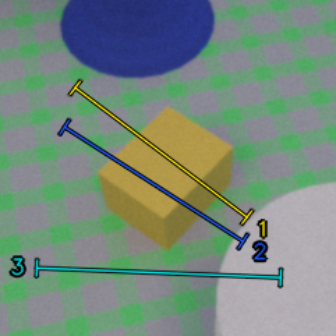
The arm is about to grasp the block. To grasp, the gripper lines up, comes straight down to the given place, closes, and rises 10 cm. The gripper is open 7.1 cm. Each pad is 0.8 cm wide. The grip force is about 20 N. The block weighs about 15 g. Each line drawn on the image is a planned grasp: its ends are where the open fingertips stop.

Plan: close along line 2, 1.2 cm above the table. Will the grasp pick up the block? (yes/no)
yes
